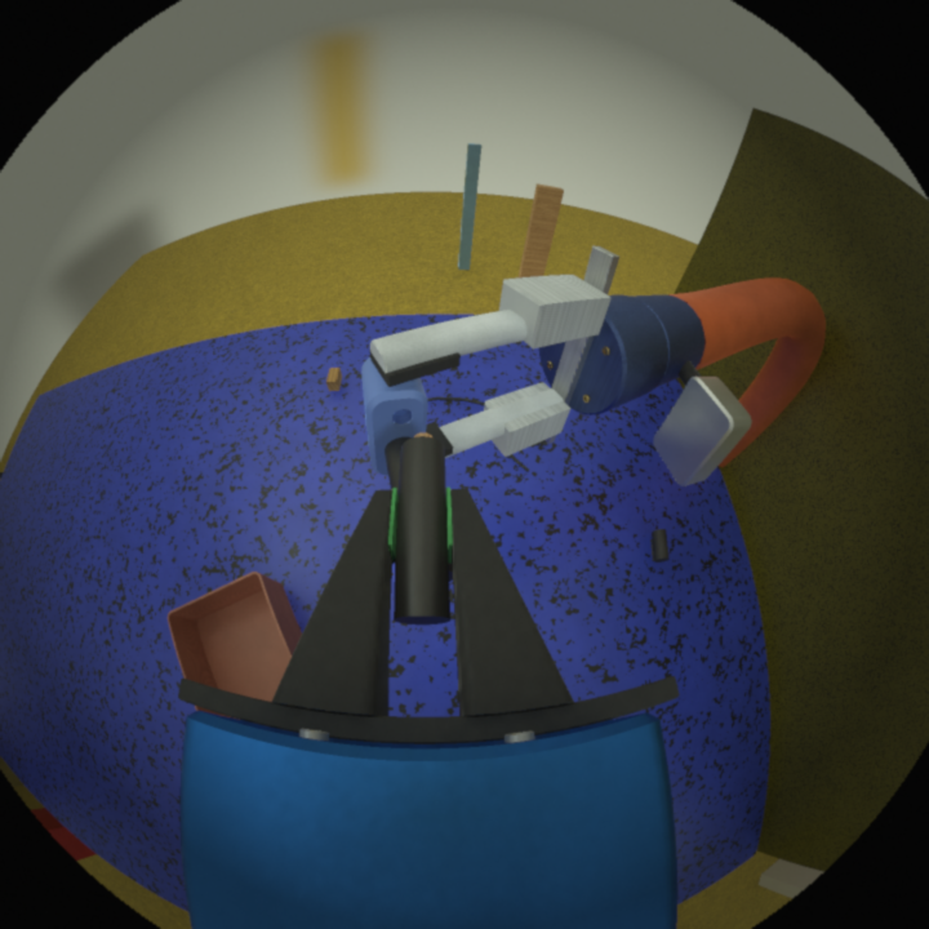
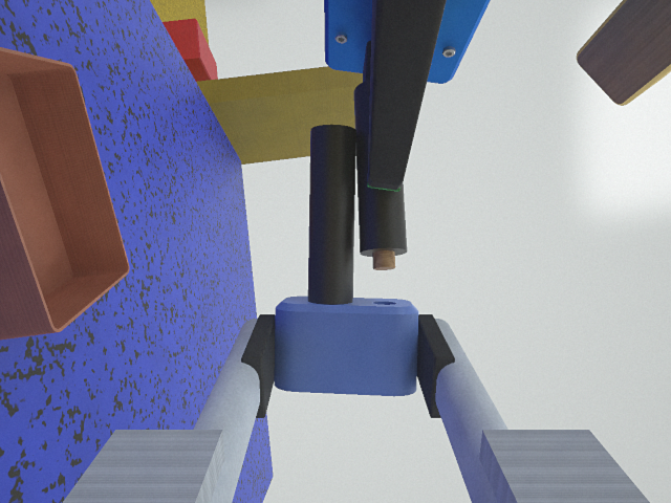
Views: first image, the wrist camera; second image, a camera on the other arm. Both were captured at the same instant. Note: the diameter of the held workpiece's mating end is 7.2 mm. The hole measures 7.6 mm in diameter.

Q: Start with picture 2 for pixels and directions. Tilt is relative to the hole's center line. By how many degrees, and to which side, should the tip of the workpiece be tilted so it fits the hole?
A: 4° to the left
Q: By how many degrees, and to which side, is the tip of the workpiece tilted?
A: 4° to the right
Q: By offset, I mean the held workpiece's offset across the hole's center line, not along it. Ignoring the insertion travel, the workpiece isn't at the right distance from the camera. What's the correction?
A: Move it farther from the camera.
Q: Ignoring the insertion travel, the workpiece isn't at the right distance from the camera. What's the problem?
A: It's too close to the camera.
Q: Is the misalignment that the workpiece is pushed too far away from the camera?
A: No
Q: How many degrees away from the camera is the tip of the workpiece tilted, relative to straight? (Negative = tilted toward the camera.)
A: -12°
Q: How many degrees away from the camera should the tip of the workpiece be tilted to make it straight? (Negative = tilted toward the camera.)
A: 12°
